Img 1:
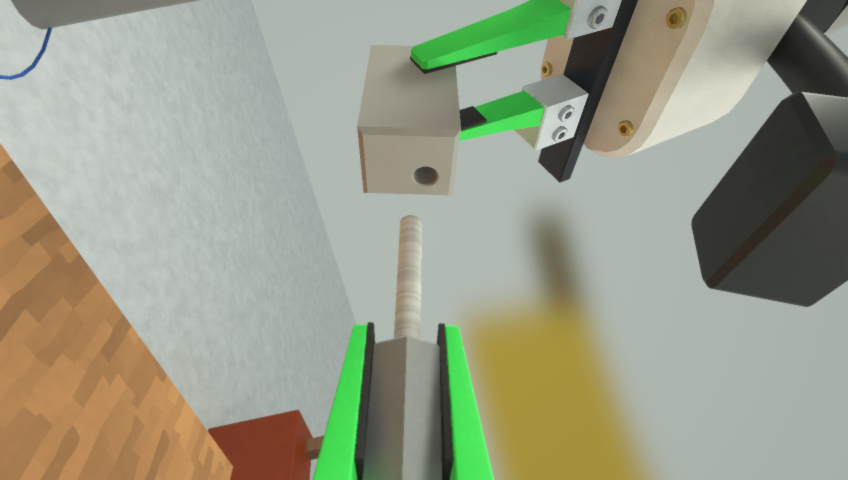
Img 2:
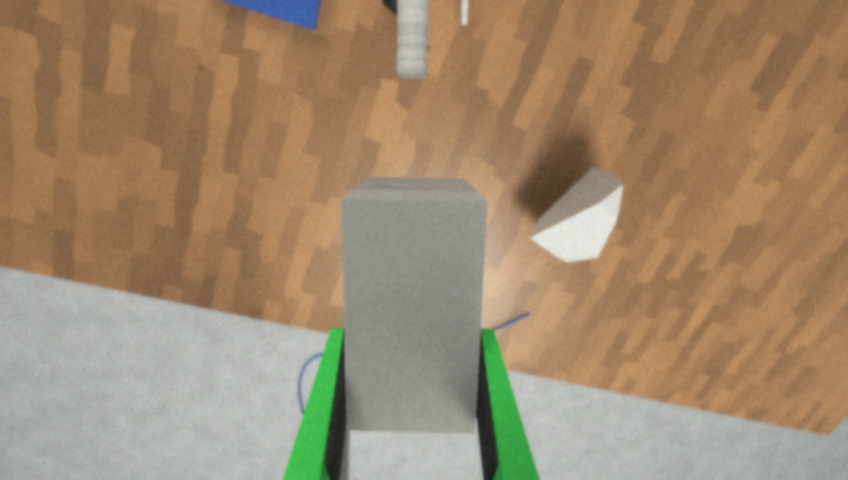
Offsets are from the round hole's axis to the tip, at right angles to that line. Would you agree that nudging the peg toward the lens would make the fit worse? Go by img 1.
Yes
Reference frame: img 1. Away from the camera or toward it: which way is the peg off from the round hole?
toward
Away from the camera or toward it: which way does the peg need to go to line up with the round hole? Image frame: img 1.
away
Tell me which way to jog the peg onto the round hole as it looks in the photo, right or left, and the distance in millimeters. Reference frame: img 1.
Right, 3.0 millimeters
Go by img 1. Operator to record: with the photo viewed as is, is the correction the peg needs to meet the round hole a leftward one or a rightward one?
Rightward
